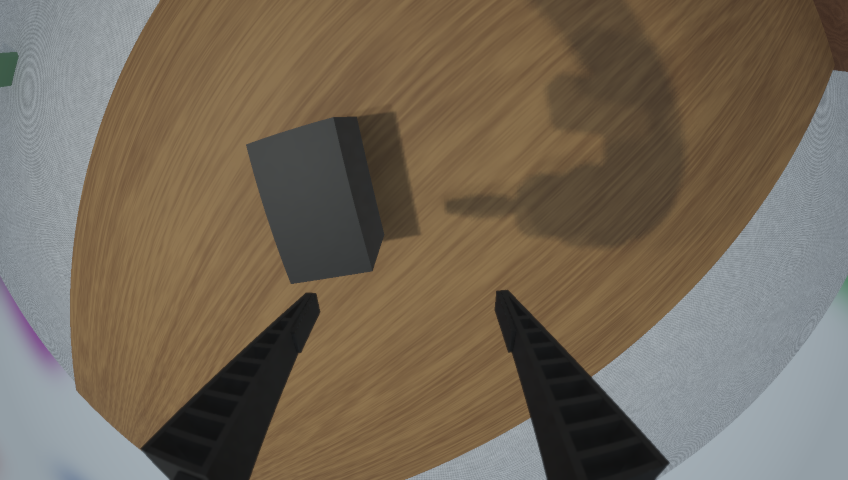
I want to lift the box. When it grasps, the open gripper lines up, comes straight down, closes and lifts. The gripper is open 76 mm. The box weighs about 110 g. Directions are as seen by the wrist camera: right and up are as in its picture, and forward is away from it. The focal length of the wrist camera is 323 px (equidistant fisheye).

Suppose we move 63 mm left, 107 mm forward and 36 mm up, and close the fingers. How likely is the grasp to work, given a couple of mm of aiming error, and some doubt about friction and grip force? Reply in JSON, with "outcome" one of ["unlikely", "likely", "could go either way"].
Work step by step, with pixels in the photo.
Open fingertips: (287, 229) and (380, 226)
Their height above the table: 32 mm
Way in: clear.
The fingers overlap it by 37 mm from their tips.
Width at the pads: 64 mm
Once gripped, the pads press on it about 10° from head-on.
Weight: about 110 g
Center of mass: (322, 195), 28 mm horizontally from the middle of where it's gripped
The pads can hold that.
Answer: {"outcome": "likely"}
